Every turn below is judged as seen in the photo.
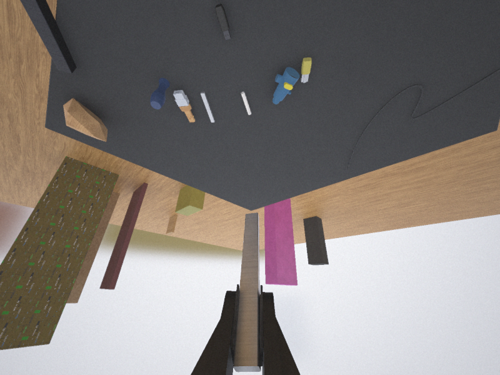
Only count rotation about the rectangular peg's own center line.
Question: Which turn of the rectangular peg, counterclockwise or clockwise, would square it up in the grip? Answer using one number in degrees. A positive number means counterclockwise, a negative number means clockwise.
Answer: -10
